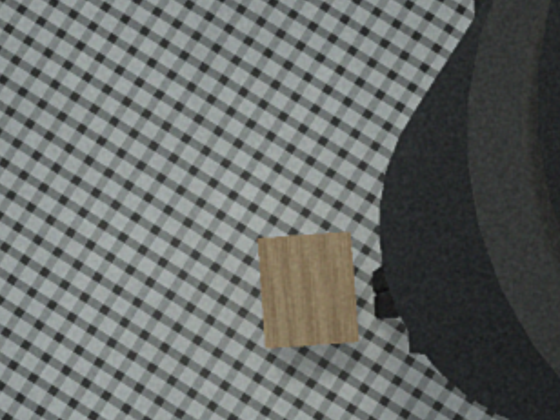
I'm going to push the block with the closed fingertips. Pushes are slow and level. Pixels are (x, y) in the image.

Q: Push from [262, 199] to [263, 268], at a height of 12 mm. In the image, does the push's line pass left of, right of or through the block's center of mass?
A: Left of it

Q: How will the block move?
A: It slides, and turns counterclockwise by about 10° (seen from above).
